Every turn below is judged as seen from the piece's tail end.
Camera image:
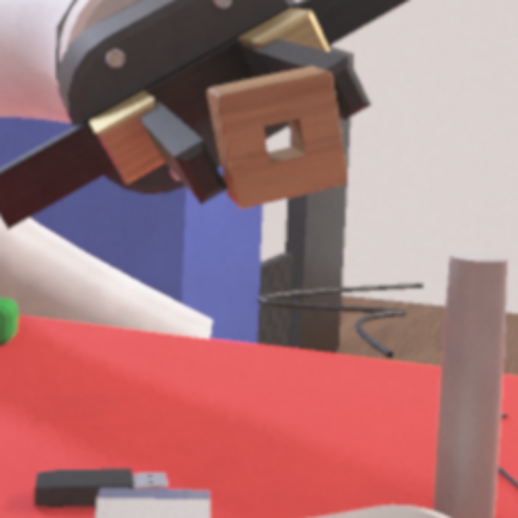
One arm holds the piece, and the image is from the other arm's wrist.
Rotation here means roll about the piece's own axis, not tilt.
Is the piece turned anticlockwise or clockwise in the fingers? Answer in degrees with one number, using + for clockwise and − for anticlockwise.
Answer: -18
